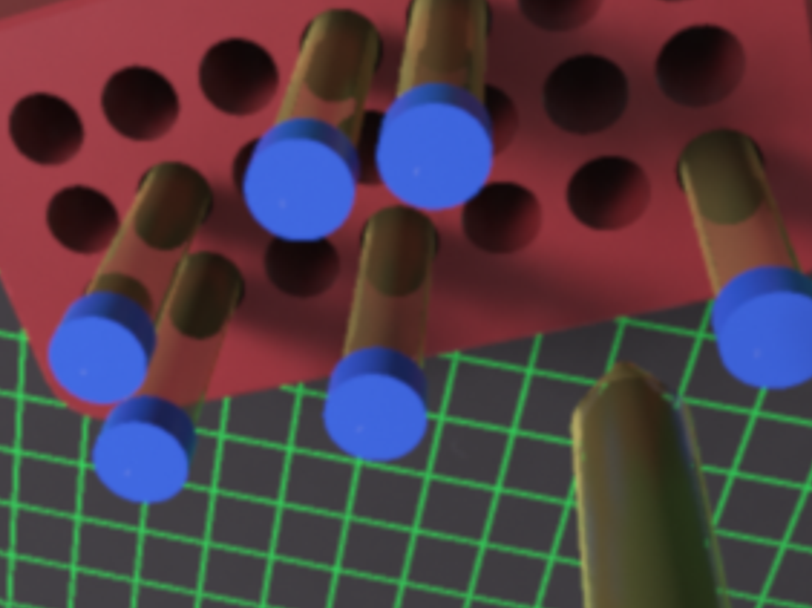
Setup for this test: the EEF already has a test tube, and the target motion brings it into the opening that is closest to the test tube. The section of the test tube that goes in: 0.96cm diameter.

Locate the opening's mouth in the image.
(585, 94)

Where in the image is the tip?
(624, 373)

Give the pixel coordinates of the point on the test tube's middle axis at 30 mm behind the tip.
(654, 594)

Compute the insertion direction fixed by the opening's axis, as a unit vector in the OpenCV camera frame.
[0.17, -0.49, 0.86]

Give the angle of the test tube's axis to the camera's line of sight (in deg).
31°

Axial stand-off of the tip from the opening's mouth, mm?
71.5 mm

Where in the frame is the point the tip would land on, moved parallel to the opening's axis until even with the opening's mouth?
(583, 91)

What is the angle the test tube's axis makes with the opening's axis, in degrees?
0°
